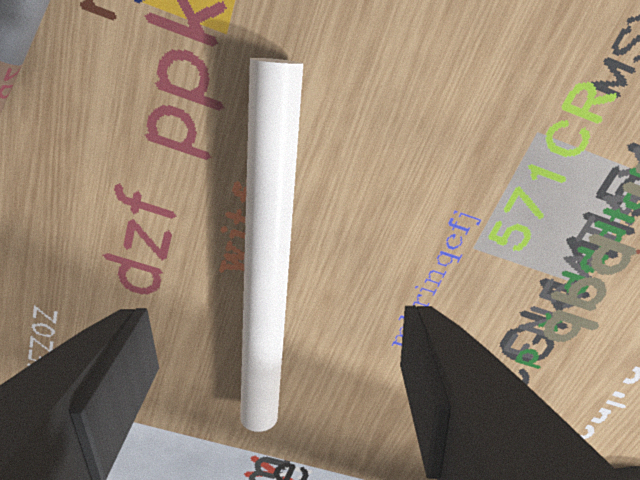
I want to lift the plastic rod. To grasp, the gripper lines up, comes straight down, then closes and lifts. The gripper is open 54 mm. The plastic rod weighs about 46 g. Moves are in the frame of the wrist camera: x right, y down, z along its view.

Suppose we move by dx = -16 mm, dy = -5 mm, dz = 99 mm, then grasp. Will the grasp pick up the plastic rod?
No.

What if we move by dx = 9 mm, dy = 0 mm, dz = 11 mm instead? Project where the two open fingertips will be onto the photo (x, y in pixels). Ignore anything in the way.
(209, 328) and (432, 326)

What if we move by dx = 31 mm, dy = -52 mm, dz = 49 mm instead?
(303, 147) and (469, 145)
